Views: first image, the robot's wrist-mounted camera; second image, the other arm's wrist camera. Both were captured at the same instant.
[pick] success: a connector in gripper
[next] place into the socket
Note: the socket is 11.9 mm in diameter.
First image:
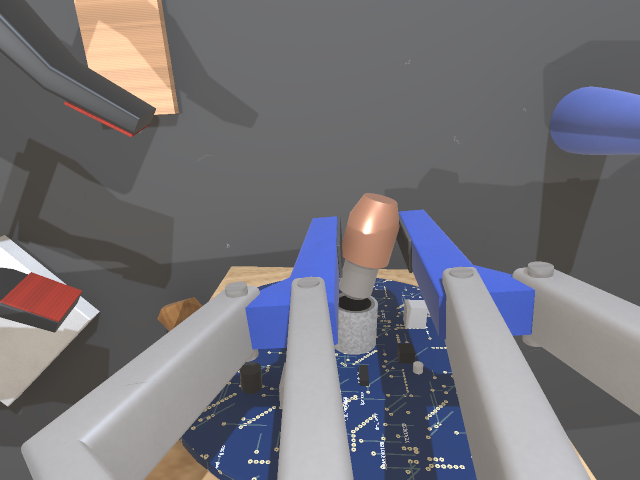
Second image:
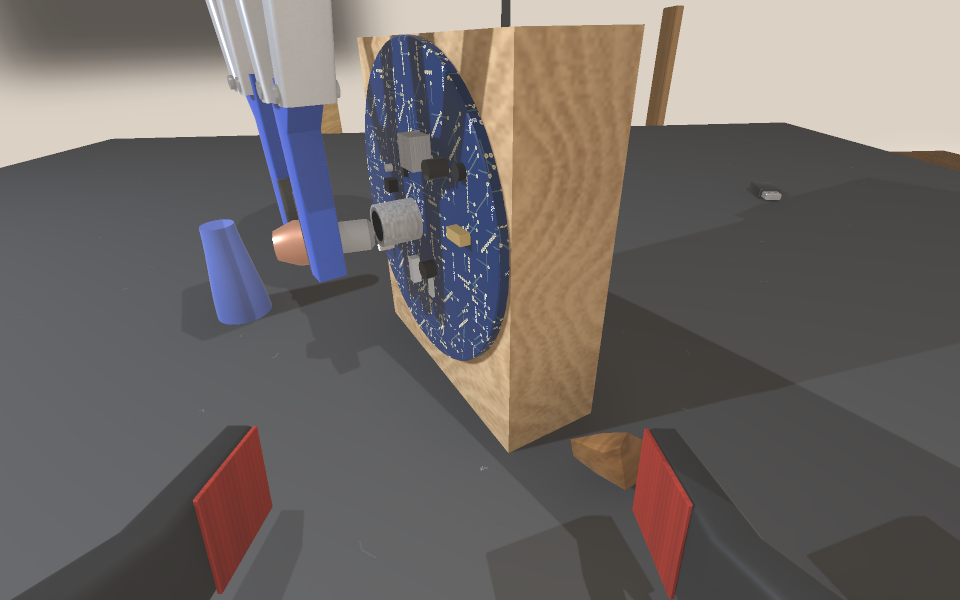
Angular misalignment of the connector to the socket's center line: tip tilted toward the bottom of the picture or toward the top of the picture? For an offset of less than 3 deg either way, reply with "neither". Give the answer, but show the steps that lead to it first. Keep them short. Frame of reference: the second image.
Tip at (373, 233)
30 mm back along its center line: (289, 244)
If it were straight, that would be at (290, 251)
The difference has a component of 7.3 px toward the top of the picture
At about 2.89 px/mm, that's 7.3 / 2.89 = 2.5 mm
Its back end leans asin(2.5 / 30) = 5° that way, so its tip points toward the bottom of the picture
Answer: down

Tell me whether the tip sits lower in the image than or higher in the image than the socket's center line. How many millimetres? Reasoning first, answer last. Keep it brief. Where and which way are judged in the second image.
Tip at (373, 233), socket at (377, 226)
Gap along the axis ≈ 2.0 mm
Pushed straight in, it lands at (378, 232)
Its miss has a component of 6.5 px toward the bottom of the picture
Scale that way ≈ 2.71 px/mm
Offset = 6.5 / 2.71 = 2.4 mm
Answer: 2.4 mm lower

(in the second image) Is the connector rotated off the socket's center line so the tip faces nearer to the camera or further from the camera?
nearer

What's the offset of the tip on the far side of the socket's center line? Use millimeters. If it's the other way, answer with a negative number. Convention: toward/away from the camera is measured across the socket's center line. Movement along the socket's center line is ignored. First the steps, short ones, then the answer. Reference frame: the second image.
The second image: tip at (373, 233), socket at (377, 226)
The first image: tip at (353, 293), socket at (353, 302)
Let g be the gap along the axis, d the offset away from the second image's camera, and s the offset downward in the second image
s ≈ 2.4 mm
In the second image it looks 2.1 mm out along the axis: 0.97 g + 0.26 d = 2.1
In the first image it looks -0.2 mm across the axis (right is positive): 0.92 d - 0.39 s = -0.2
Solving: g = 2.0 mm, d = 0.8 mm
Answer: +0.8
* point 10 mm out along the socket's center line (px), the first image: (354, 275)
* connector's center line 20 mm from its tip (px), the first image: (368, 240)
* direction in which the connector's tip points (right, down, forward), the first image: [-0.22, 0.92, 0.34]
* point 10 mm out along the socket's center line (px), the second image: (351, 231)
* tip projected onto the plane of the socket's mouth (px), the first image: (353, 299)
